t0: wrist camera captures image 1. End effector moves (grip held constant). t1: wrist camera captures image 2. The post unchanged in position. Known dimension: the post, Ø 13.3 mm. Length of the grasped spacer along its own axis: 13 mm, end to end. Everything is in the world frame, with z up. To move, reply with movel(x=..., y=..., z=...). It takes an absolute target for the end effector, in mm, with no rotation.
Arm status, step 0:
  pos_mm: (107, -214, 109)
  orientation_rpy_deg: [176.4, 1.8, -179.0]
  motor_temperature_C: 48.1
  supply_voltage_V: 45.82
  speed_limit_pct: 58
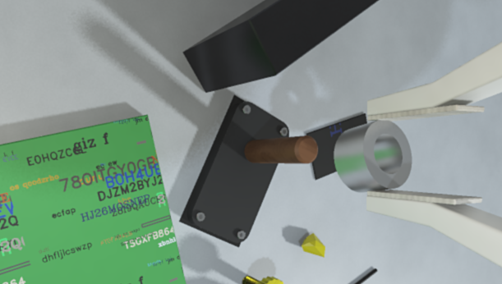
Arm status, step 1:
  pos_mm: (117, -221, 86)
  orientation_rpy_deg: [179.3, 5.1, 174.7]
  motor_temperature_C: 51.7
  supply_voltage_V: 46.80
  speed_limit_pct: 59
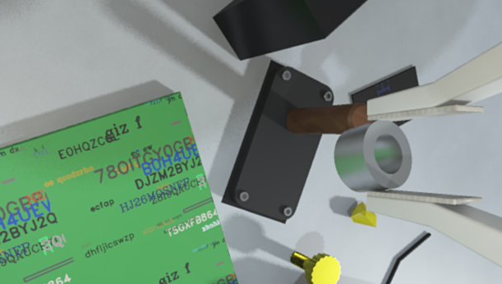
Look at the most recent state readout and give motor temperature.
51.7 C
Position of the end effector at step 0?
(107, -214, 109)
